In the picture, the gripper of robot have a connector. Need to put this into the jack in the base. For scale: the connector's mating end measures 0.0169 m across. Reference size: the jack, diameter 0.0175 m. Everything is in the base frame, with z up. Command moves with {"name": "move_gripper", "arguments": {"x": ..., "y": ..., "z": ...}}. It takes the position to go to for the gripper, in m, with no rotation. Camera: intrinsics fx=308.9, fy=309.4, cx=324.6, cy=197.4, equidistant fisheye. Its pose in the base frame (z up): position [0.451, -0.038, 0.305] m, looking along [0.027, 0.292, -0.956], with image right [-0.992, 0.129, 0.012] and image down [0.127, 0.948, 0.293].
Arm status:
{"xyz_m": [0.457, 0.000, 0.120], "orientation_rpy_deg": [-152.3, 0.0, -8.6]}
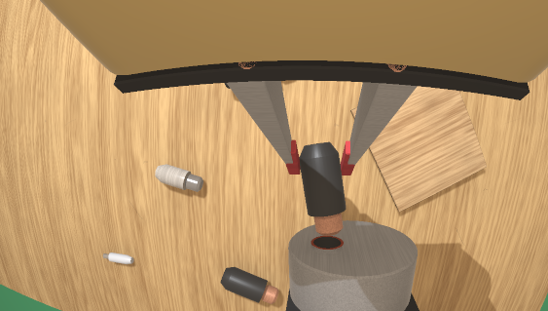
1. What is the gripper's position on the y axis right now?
0.000
